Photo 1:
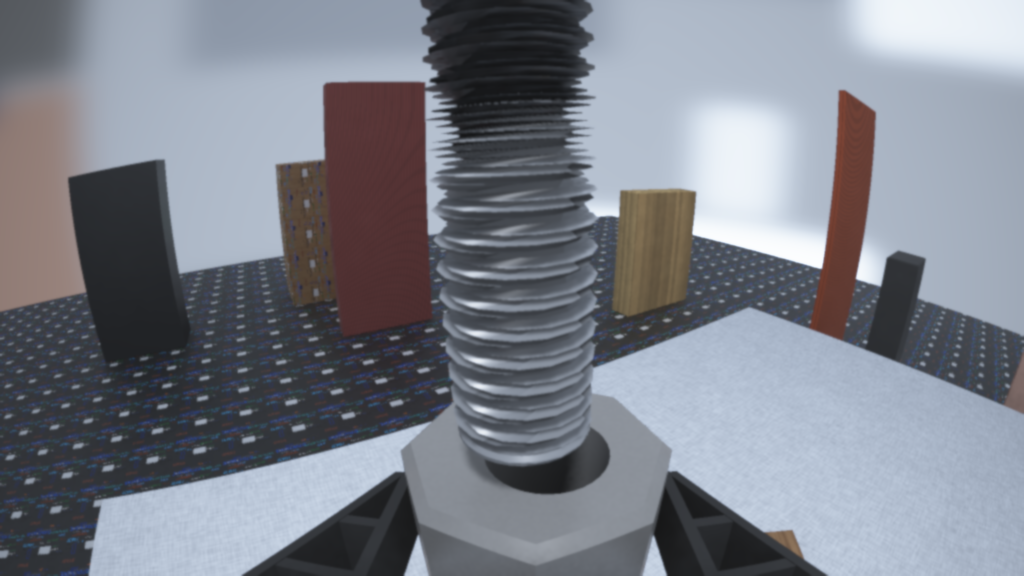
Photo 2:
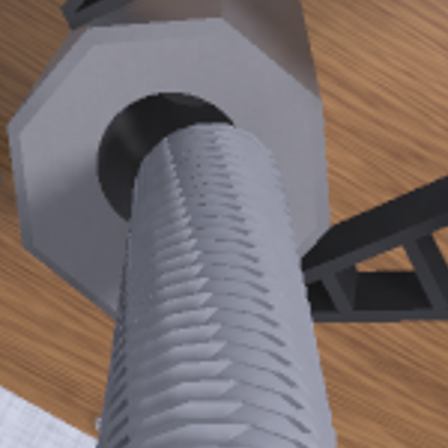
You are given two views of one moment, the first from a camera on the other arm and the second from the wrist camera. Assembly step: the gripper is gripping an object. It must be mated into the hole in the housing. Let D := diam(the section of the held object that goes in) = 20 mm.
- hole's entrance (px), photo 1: [547, 451]
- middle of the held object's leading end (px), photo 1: [524, 425]
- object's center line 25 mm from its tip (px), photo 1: [517, 260]
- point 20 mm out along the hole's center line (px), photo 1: [548, 341]
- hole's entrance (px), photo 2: [171, 165]
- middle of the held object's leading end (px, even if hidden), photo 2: [209, 193]
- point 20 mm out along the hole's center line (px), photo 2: [162, 212]
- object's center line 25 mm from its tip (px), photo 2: [211, 261]
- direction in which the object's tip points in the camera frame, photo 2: [-0.01, -0.17, 0.99]
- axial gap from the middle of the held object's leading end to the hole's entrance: 8.3 mm
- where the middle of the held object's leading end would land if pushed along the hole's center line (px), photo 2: [211, 174]
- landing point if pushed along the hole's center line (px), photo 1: [524, 467]
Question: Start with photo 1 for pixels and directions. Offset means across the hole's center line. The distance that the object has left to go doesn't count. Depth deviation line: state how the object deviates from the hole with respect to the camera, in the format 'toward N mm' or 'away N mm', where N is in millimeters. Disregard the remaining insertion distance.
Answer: toward 4.2 mm
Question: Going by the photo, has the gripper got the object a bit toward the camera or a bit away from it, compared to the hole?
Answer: A bit toward the camera, 4.2 mm.
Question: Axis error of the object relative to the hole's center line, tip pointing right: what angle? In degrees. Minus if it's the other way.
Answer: +1
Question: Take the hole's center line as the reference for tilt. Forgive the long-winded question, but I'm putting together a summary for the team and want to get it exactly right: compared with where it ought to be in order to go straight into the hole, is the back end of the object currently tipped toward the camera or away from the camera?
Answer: Toward
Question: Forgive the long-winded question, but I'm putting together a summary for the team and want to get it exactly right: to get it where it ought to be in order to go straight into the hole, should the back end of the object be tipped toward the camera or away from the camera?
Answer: Away
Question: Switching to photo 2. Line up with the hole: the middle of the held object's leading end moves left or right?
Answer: left
